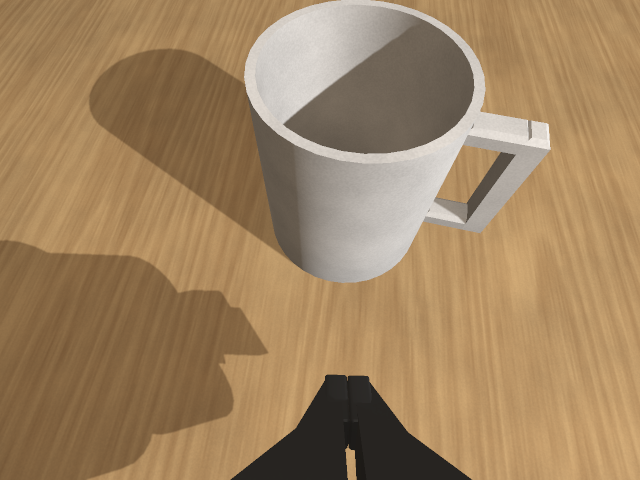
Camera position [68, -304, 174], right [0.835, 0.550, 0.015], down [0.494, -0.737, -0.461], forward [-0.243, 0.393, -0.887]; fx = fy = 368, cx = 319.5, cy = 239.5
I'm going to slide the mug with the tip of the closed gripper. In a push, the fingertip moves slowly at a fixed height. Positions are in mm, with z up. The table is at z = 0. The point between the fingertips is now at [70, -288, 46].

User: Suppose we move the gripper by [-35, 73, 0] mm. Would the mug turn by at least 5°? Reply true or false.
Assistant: false

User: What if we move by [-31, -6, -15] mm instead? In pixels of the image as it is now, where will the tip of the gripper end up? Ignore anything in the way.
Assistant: [263, 357]

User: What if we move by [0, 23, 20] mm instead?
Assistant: [390, 314]
